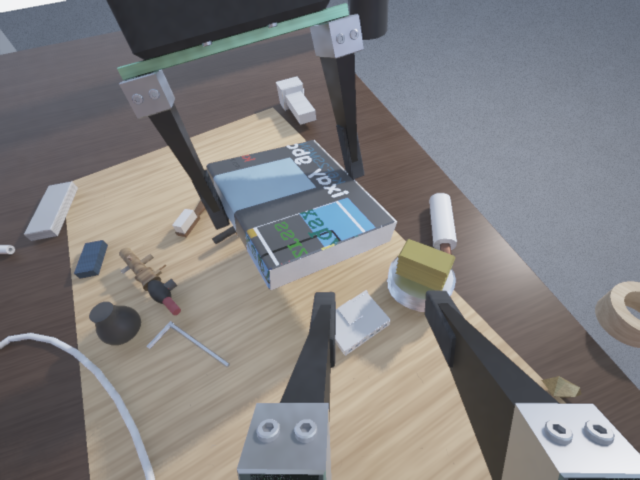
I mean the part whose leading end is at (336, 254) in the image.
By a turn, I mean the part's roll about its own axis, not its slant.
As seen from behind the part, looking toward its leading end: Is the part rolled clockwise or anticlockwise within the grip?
anticlockwise
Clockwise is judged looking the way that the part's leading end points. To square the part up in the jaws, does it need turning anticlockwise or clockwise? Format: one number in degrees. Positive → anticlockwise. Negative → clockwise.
-13
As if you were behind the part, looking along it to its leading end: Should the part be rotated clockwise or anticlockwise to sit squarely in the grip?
clockwise
